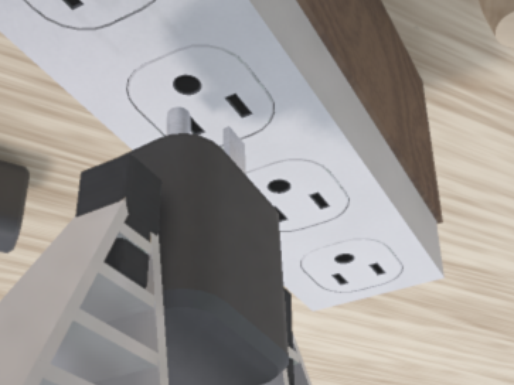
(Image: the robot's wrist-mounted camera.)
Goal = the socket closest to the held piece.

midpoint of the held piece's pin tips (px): (195, 131)
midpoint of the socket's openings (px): (202, 101)
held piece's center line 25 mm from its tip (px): (194, 226)
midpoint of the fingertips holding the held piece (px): (200, 240)
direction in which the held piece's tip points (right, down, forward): [-0.06, -0.84, 0.53]
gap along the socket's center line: 12 mm
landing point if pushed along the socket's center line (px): (196, 86)
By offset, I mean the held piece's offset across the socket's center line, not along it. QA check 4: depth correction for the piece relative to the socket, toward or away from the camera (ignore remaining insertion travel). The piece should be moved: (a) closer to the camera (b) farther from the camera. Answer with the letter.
b
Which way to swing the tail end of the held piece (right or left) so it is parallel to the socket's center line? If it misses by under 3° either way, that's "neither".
neither
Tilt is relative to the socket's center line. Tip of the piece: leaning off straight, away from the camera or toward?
Away
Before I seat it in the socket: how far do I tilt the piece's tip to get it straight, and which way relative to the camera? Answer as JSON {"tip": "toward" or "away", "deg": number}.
{"tip": "toward", "deg": 5}
